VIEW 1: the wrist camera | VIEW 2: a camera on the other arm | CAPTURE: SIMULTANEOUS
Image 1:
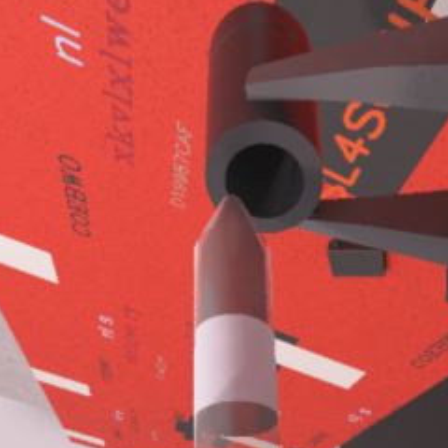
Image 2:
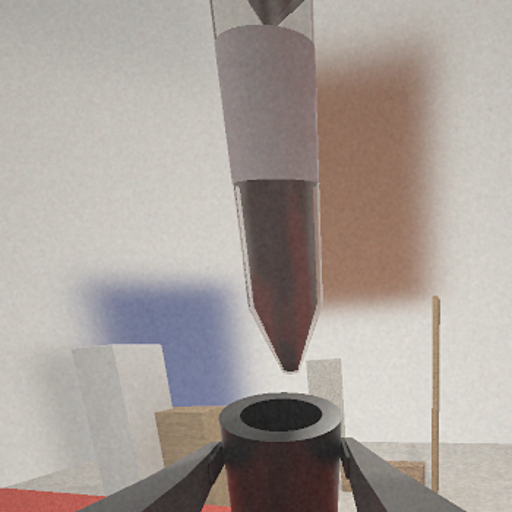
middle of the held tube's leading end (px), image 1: [231, 202]
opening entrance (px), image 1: [264, 183]
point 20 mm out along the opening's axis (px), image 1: [266, 227]
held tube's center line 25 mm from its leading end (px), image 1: [233, 263]
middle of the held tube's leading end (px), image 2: [291, 371]
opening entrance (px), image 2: [281, 413]
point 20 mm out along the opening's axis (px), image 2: [279, 354]
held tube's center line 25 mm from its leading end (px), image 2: [284, 293]
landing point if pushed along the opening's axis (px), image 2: [291, 401]
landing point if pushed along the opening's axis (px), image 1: [231, 178]
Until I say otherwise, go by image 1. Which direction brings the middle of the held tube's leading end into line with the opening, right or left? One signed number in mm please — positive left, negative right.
-11.2
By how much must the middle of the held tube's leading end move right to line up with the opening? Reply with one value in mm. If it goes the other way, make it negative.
11.2
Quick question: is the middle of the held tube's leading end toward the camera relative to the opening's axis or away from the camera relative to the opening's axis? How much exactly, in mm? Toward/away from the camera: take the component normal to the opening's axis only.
1.4 mm toward
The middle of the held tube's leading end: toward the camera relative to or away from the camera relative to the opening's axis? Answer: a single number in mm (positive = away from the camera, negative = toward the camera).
-1.4
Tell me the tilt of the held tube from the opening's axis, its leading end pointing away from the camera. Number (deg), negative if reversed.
-3
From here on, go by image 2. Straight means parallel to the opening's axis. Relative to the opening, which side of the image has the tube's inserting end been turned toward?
Right
